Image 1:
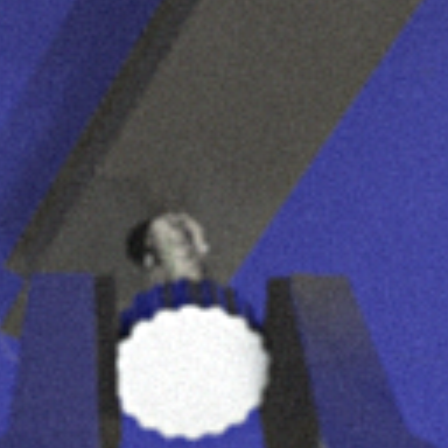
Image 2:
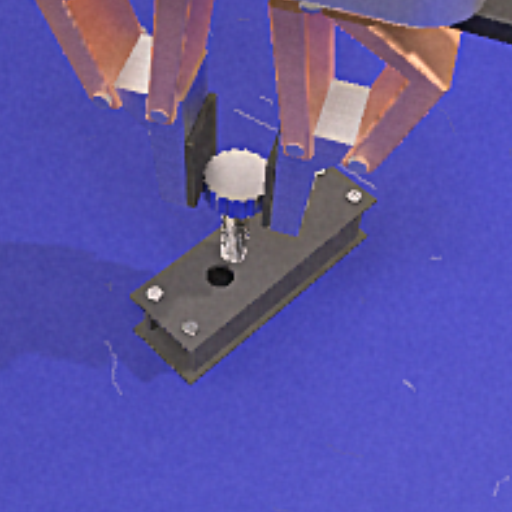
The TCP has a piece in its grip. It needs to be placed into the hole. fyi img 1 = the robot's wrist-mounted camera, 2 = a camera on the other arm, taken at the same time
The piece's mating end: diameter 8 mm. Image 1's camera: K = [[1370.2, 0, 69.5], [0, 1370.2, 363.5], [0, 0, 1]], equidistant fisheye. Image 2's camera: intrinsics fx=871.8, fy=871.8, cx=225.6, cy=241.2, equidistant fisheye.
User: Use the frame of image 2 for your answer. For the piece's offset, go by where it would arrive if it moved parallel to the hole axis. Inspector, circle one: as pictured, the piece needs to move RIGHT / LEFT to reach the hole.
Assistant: Left
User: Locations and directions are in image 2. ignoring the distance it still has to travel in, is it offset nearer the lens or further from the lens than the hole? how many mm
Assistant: further from the lens, 4 mm
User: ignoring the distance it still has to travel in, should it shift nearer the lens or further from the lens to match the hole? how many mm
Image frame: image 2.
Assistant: nearer the lens, 4 mm
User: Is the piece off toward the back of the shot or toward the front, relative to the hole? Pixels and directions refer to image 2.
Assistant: Toward the back
